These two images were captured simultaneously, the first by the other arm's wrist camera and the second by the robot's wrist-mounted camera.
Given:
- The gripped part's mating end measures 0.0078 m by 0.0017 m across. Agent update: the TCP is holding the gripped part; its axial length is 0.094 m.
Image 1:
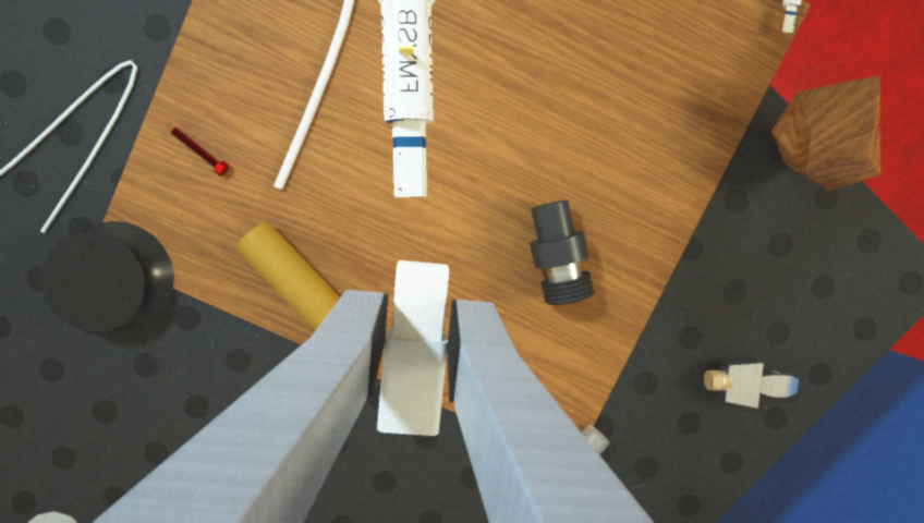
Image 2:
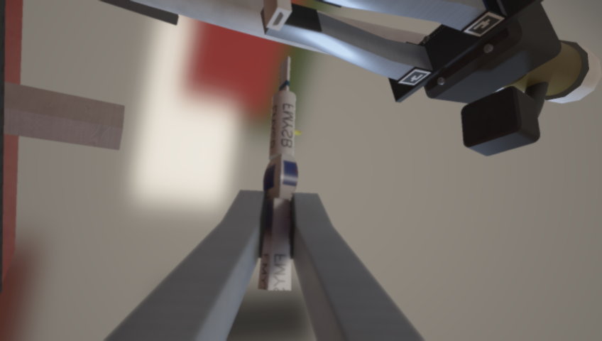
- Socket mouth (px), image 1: [423, 264]
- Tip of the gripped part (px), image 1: [410, 196]
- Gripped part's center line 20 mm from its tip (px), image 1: [408, 111]
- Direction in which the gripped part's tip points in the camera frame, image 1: [0.02, 1.00, 0.07]
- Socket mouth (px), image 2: [278, 19]
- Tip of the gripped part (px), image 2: [285, 60]
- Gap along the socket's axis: 16.9 mm
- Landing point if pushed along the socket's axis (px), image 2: [282, 29]
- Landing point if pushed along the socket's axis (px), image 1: [404, 265]
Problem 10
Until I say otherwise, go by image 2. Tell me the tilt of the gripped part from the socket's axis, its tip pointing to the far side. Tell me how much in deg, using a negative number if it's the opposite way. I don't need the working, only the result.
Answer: -3
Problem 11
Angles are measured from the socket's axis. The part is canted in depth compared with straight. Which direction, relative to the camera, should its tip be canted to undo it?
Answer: Away from the camera
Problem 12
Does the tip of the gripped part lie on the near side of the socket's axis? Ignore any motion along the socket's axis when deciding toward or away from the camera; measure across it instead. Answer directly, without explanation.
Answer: No
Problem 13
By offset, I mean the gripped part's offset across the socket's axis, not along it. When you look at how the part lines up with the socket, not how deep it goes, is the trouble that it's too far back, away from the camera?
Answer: Yes
